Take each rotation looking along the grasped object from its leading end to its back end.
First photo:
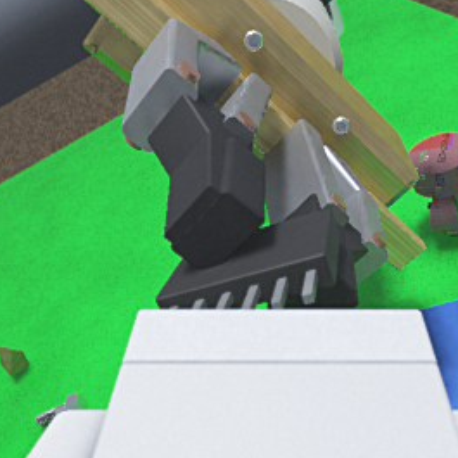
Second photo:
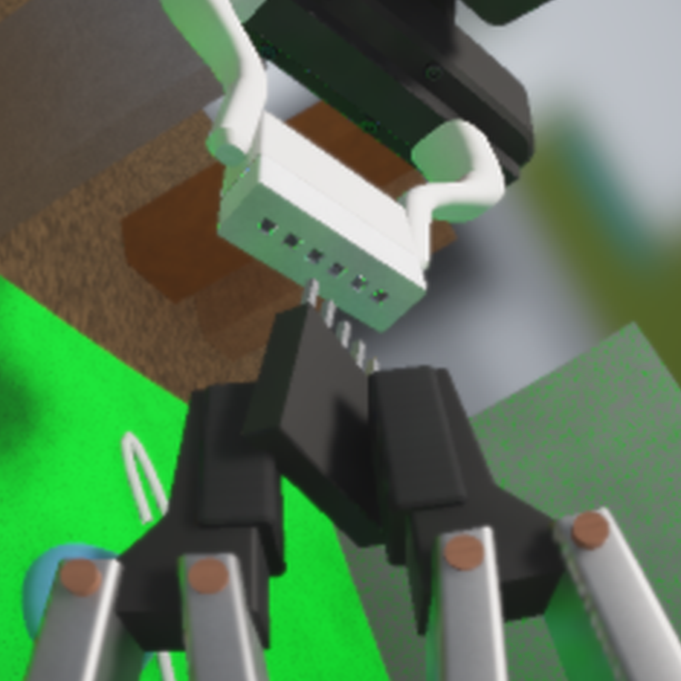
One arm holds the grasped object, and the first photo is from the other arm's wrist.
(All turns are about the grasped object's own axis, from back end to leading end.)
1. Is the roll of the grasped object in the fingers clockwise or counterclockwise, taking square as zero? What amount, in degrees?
clockwise, 28°
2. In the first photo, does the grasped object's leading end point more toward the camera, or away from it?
toward
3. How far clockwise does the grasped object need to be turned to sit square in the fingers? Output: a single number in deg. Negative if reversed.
-28
